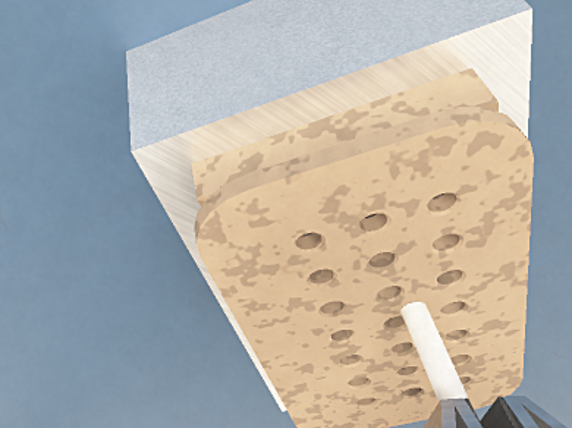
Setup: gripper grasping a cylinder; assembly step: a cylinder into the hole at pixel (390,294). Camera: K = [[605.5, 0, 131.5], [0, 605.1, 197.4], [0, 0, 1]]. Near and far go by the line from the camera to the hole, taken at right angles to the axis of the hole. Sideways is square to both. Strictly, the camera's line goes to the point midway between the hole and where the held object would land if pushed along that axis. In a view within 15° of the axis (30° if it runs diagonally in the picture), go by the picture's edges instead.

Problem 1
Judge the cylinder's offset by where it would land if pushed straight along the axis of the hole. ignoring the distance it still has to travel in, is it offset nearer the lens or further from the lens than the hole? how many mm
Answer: nearer the lens, 5 mm
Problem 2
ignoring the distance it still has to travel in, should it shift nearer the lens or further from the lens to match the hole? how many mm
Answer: further from the lens, 5 mm
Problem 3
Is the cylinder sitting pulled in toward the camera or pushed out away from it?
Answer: Pulled in toward the camera, 5 mm.
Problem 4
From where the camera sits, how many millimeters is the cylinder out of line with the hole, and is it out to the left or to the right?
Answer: 3 mm, to the right
